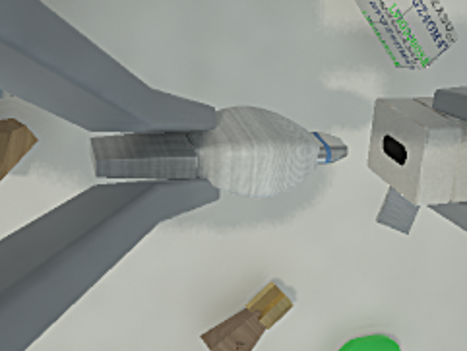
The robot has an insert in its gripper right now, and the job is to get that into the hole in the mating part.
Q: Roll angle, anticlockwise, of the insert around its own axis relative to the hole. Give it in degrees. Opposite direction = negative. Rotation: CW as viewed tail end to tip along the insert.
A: -5
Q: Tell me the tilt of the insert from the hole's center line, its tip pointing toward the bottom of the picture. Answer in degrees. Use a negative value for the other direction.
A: 0
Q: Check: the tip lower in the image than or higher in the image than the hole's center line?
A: Higher
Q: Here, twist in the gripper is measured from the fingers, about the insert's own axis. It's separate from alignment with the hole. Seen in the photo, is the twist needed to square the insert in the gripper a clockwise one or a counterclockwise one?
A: It's a counterclockwise twist.
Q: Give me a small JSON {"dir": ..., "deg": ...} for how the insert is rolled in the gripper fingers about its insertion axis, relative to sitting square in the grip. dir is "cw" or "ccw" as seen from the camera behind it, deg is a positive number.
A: {"dir": "cw", "deg": 26}
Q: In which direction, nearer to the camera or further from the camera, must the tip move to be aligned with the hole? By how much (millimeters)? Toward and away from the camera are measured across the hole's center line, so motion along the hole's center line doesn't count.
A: Nearer, 2.2 mm
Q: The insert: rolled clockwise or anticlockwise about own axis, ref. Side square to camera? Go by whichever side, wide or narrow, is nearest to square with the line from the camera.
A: Clockwise
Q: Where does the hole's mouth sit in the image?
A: (394, 149)
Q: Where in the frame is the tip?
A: (341, 146)
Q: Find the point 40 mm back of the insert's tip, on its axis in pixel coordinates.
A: (133, 155)
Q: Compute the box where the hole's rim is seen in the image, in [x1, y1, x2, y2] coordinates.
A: [382, 134, 406, 165]
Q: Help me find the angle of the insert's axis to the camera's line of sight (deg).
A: 65°
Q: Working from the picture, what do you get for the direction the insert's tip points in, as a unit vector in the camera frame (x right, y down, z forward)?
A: [0.89, -0.07, 0.46]
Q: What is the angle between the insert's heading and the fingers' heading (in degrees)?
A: 47°
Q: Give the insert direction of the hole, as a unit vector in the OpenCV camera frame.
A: [0.89, -0.07, 0.46]
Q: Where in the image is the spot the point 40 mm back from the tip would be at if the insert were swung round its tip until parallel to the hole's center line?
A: (133, 154)
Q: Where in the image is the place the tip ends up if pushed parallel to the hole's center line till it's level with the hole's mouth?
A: (389, 144)
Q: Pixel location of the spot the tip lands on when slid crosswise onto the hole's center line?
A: (346, 151)
